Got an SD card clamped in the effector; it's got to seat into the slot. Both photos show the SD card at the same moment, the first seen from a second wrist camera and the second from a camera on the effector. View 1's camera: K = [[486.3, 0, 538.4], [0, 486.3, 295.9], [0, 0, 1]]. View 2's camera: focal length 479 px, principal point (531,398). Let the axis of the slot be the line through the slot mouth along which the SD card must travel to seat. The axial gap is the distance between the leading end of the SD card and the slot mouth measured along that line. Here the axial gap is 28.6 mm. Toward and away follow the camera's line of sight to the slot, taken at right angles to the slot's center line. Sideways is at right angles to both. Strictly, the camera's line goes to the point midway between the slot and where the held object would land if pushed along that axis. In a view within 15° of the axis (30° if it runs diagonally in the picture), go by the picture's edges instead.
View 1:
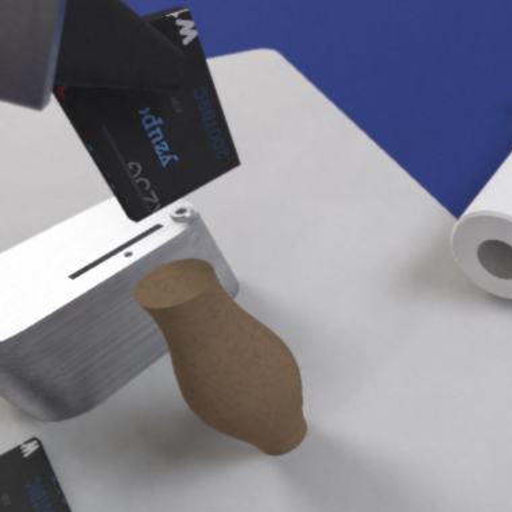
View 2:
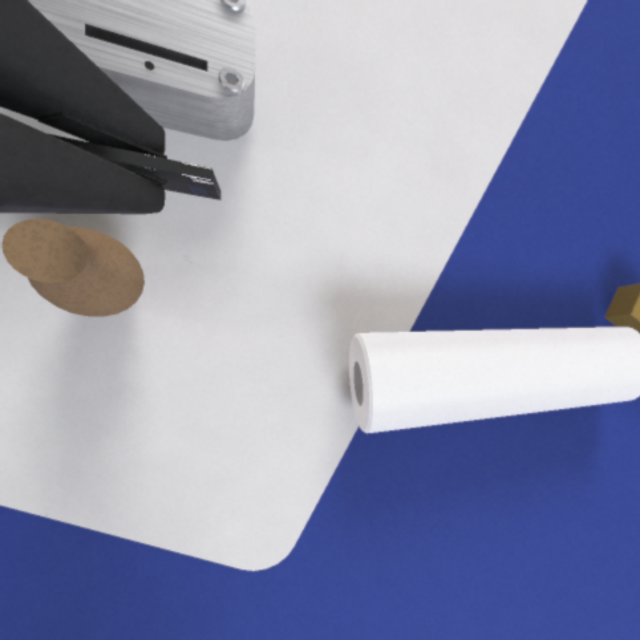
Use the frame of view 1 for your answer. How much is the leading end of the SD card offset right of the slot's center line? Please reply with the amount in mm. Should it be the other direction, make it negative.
18
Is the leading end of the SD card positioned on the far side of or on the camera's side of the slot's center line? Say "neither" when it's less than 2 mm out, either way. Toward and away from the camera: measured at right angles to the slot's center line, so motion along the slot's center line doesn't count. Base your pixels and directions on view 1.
camera's side
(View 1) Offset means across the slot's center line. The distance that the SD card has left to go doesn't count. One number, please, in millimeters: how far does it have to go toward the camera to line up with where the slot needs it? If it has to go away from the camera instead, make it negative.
-37 mm
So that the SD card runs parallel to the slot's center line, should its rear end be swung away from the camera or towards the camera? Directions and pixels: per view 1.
away
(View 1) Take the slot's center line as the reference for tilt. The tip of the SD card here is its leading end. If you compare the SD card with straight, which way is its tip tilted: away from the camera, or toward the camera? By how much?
Away from the camera, 9.2 degrees
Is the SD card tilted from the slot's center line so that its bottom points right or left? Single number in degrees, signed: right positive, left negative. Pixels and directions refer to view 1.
-3.5
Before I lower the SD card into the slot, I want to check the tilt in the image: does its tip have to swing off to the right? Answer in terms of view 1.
Yes
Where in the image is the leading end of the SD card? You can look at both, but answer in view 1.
(189,190)
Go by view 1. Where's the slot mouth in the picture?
(118,250)
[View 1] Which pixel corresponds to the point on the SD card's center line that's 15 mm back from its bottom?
(159,124)
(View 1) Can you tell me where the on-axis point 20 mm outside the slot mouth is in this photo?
(67,185)
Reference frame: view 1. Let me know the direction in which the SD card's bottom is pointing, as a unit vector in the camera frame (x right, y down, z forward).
[-0.18, 0.63, 0.75]
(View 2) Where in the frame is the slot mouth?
(149,48)
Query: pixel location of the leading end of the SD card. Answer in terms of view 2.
(153,182)
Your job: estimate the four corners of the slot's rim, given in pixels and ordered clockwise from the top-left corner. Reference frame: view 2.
(84,23), (208,60), (207,71), (84,35)
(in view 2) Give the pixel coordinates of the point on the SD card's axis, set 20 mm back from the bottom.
(135,167)
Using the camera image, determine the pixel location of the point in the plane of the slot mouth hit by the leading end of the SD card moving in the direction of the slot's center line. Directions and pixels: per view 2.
(172,216)
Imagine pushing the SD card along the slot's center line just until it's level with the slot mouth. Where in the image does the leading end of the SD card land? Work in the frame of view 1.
(245,288)
